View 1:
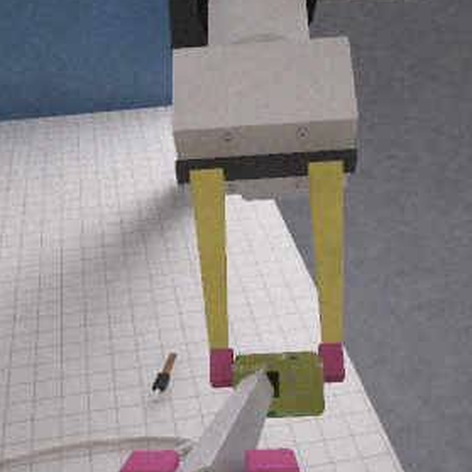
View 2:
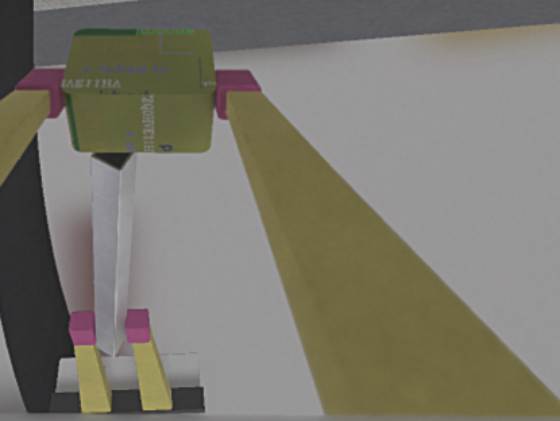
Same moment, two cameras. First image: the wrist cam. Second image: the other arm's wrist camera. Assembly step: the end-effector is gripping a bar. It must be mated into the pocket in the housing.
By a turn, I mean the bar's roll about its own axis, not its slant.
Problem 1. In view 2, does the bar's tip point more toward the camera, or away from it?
toward
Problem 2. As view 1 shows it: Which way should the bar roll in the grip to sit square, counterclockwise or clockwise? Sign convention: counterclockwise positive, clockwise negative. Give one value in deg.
-29
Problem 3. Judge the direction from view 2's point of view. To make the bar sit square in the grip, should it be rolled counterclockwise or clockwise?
counterclockwise
